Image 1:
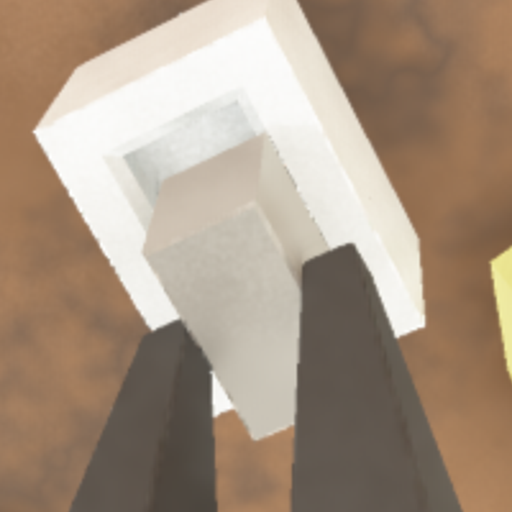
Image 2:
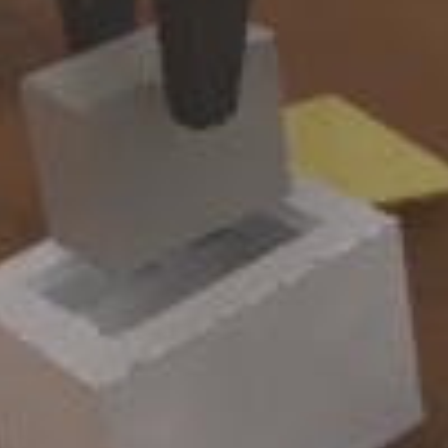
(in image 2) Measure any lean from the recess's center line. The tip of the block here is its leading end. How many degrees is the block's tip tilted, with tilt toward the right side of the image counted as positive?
-2°

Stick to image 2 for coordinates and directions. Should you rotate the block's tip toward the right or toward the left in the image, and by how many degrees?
Toward the right, 2°

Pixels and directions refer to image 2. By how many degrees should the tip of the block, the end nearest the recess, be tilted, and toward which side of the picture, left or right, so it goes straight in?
2° to the right

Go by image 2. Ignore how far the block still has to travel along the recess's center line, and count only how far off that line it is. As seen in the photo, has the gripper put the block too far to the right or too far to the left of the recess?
It has put it too far to the right.

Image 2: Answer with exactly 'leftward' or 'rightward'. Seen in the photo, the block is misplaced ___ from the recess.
rightward

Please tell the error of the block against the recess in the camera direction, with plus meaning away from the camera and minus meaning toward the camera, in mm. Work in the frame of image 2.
+5 mm

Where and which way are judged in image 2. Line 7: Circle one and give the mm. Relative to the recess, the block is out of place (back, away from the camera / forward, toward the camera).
Back, away from the camera, 5 mm
